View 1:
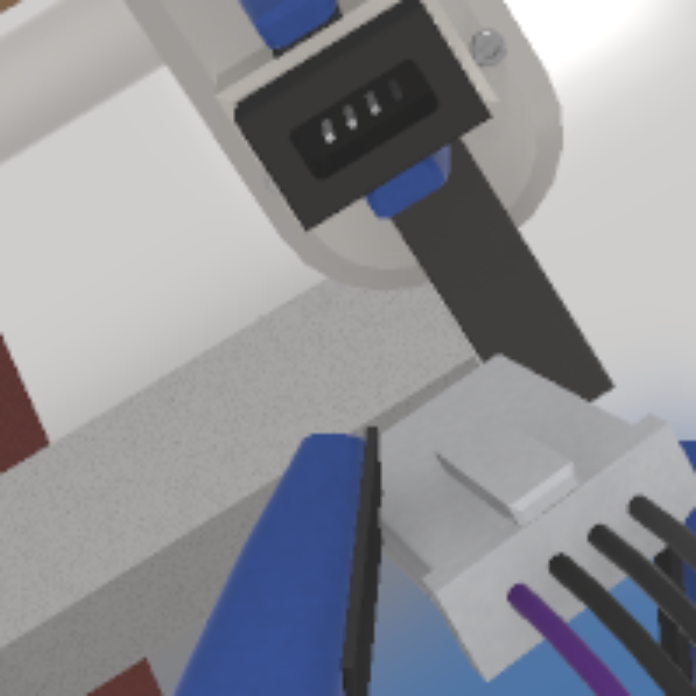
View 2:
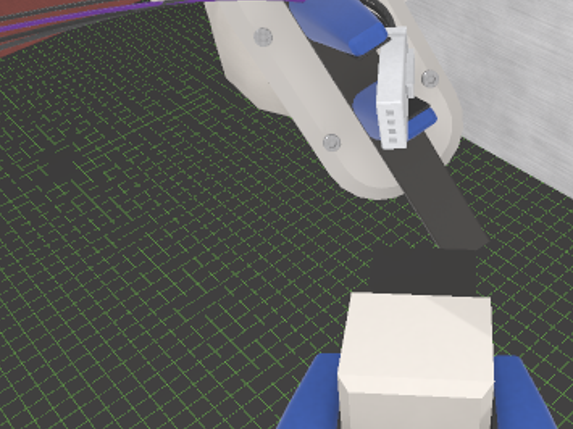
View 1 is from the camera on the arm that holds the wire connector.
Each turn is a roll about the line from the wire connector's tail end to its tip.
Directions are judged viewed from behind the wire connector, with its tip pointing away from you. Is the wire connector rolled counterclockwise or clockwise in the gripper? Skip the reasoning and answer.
Counterclockwise
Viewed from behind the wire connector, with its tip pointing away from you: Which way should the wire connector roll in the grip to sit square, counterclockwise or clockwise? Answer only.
Clockwise
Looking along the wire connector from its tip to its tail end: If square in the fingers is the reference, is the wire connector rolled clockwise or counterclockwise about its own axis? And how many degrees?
30° clockwise
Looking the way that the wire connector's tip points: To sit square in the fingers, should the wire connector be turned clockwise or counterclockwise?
Clockwise
